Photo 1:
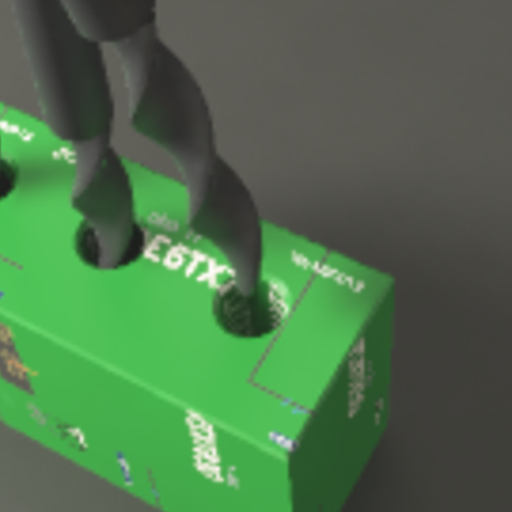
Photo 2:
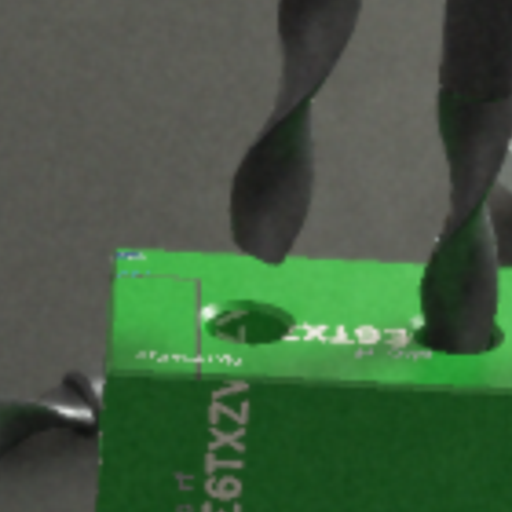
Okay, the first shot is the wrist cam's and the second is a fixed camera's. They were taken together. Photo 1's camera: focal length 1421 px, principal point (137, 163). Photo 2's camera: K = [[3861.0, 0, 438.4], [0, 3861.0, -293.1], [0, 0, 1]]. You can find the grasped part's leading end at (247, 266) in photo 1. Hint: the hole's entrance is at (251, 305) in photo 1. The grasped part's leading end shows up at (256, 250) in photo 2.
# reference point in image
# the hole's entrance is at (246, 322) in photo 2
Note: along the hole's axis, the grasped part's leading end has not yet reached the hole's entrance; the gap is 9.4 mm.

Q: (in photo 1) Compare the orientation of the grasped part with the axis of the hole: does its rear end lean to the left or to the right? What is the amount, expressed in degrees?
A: 11° left
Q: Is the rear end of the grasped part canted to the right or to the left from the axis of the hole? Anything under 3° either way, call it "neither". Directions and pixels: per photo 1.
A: Left
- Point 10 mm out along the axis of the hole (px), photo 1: (247, 269)
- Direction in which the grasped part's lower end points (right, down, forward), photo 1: [0.31, 0.55, 0.77]
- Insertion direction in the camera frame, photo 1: [0.12, 0.57, 0.81]
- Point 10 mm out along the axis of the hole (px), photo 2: (253, 242)
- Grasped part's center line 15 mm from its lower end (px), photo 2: (288, 127)
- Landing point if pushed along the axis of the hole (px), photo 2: (250, 324)
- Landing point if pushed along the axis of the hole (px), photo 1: (251, 300)
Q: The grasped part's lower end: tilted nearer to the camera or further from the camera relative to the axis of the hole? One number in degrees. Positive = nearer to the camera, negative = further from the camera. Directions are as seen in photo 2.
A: 6
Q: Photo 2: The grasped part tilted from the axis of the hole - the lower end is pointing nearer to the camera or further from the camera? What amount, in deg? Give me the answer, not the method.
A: 6° nearer
